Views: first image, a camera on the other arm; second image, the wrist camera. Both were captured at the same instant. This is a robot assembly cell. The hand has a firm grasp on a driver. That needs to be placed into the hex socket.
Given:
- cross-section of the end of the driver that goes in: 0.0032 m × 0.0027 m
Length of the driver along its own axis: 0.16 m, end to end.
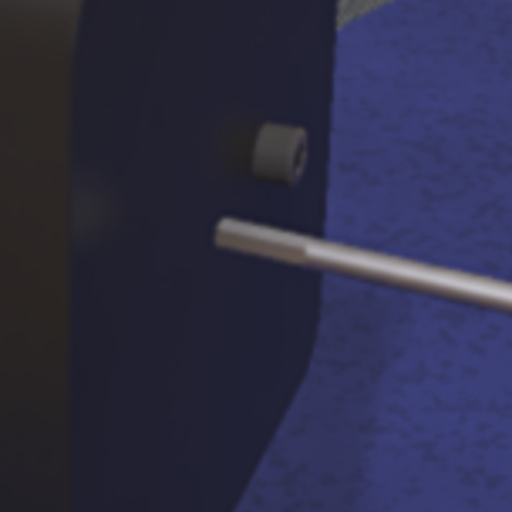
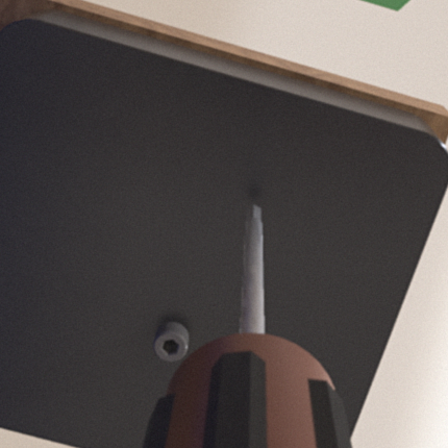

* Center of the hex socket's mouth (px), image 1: (299, 158)
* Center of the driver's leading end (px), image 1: (219, 232)
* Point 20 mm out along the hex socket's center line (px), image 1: (457, 184)
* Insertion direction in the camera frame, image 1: [-0.98, -0.13, 0.15]
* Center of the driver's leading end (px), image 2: (253, 211)
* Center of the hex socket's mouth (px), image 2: (170, 347)
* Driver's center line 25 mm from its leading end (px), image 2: (253, 248)
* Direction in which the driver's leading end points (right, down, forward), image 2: [0.03, -0.27, 0.96]
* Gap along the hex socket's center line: 1.3 mm
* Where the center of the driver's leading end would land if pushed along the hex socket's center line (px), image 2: (253, 209)
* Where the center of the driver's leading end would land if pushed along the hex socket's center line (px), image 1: (207, 230)

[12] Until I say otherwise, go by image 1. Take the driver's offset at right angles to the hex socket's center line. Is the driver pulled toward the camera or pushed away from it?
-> pulled

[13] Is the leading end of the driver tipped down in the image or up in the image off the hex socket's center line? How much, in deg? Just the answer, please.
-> 3 degrees up

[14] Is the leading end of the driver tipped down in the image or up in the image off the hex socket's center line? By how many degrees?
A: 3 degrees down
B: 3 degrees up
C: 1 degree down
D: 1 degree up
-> B

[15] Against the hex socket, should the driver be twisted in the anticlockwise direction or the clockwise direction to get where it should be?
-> clockwise

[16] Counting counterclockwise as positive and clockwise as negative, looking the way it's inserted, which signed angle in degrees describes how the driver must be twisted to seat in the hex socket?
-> -16°

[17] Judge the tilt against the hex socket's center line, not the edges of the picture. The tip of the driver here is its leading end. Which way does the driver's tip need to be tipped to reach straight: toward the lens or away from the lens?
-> Toward the lens, by 3°.

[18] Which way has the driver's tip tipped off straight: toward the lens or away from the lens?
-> Away from the lens, by 3°.

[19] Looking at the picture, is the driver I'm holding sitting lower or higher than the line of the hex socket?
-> lower
